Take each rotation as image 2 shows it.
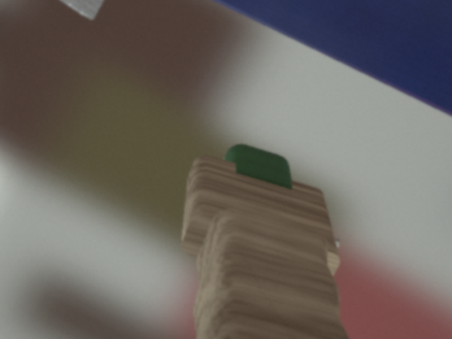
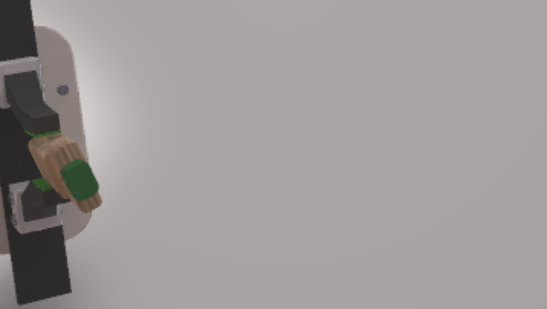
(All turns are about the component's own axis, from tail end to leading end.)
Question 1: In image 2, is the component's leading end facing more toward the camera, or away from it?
Toward
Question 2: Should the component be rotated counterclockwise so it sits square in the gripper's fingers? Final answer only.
No
